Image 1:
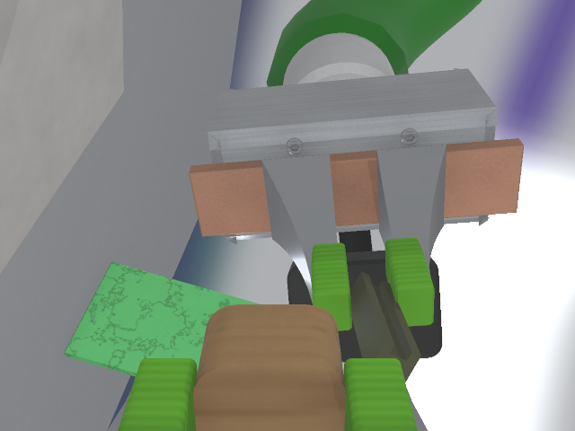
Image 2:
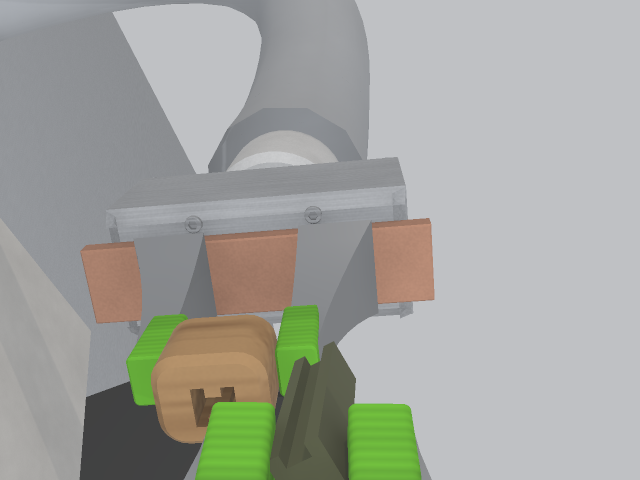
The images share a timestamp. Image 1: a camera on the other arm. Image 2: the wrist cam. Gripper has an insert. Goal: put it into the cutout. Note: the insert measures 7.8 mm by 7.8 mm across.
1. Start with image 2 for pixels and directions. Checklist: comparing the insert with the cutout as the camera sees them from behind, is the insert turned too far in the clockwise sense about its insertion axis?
No

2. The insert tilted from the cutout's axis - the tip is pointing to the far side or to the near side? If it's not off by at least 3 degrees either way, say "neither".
far side

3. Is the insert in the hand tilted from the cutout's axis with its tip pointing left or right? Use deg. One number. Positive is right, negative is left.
3

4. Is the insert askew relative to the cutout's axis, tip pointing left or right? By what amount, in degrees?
3 degrees right

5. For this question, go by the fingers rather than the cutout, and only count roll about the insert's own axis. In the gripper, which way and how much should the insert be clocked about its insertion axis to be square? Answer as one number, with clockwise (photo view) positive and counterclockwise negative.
30°

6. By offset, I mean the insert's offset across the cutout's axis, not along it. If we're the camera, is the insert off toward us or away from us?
toward us

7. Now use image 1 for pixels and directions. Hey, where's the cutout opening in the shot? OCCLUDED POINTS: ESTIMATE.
(276, 342)

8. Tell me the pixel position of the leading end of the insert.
(393, 365)

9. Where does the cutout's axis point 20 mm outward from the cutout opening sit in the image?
(278, 281)

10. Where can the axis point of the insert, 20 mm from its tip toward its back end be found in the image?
(377, 316)

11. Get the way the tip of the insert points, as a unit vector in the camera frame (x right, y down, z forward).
[0.02, 0.31, -0.95]

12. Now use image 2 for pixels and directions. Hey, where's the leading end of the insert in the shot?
(325, 369)

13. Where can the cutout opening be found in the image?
(214, 407)

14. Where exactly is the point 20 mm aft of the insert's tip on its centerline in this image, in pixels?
(315, 424)

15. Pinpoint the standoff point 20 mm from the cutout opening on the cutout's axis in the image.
(191, 477)

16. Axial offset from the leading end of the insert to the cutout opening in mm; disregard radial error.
6.4 mm

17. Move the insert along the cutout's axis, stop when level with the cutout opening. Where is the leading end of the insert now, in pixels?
(326, 351)

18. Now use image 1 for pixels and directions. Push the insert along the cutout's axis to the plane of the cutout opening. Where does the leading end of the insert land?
(399, 388)

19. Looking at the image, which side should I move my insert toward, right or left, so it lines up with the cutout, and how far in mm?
Left, 20.8 mm

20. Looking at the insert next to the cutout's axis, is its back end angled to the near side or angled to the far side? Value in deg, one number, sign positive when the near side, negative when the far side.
-7
